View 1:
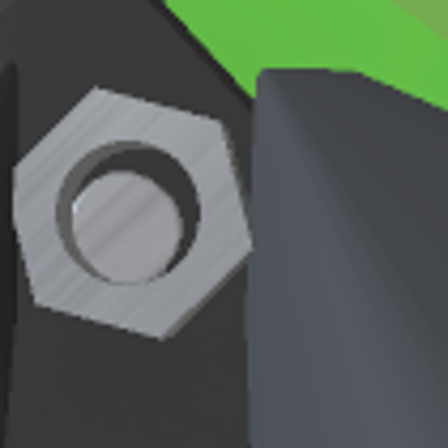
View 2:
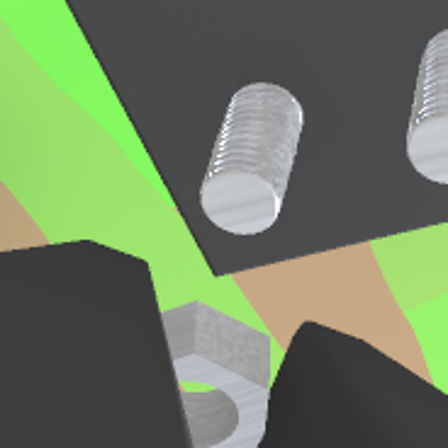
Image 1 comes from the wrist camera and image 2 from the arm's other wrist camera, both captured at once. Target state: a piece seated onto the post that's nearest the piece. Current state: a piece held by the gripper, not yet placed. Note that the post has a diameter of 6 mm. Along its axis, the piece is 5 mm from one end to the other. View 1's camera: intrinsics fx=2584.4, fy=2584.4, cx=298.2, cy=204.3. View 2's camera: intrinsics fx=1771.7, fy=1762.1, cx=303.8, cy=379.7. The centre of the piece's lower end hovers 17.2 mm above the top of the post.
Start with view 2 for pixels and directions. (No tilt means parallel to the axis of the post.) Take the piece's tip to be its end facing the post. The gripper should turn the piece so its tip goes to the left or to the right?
So the tip goes to the right.

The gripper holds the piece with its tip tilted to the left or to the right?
The tip is tilted to the left.

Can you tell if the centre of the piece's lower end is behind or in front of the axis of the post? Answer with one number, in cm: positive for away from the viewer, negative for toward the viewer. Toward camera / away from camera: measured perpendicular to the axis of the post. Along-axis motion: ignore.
0.0
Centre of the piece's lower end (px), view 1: (140, 217)
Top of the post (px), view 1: (124, 229)
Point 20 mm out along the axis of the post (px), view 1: (143, 215)
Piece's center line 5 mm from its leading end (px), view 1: (128, 213)
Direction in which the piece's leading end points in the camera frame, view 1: [0.05, 0.04, 1.00]
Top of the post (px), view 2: (239, 203)
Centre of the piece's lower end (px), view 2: (193, 359)
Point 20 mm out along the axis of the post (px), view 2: (185, 387)
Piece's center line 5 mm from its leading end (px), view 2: (189, 414)
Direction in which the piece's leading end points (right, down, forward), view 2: [0.00, -0.71, 0.70]
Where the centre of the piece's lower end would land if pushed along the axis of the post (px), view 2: (239, 204)
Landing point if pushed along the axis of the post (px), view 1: (124, 229)
